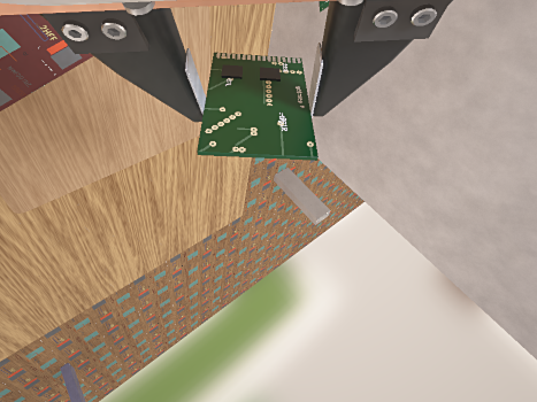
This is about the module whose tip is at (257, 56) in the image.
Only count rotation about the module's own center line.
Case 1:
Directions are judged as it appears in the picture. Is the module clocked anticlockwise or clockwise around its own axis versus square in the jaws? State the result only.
clockwise

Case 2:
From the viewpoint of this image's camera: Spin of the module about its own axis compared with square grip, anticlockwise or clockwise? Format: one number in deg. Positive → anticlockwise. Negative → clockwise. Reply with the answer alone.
-7

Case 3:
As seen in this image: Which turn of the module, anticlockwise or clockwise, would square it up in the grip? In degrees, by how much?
anticlockwise, 7°

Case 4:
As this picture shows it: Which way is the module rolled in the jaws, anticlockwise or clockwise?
clockwise
